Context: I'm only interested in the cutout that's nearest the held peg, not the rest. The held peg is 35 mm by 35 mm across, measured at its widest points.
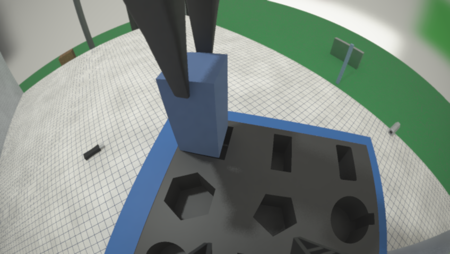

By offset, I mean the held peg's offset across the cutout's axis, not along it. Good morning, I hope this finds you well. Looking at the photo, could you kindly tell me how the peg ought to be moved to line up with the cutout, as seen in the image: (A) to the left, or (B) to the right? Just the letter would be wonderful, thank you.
B

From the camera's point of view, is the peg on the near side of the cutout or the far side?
The far side.

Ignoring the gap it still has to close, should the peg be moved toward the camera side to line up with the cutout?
Yes

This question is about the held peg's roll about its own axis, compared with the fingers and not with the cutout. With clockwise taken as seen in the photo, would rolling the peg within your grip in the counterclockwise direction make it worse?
Yes
